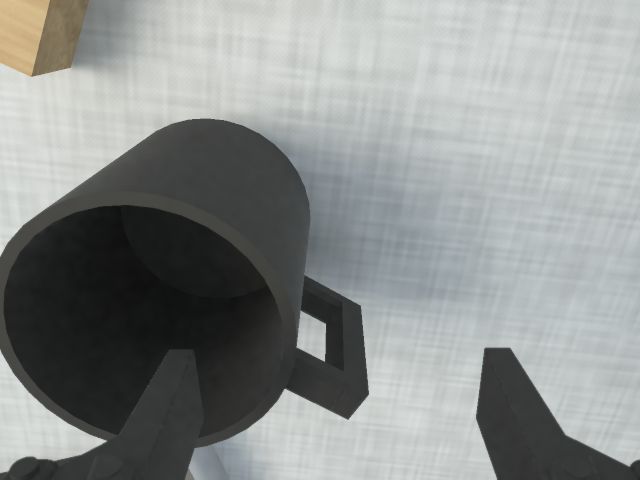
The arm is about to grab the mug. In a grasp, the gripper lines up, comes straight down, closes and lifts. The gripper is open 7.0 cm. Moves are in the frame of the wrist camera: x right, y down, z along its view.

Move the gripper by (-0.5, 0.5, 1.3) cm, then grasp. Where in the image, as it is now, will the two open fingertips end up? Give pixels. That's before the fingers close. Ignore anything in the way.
(192, 390) and (448, 389)

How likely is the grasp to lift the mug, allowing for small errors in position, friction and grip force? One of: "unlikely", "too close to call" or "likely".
too close to call
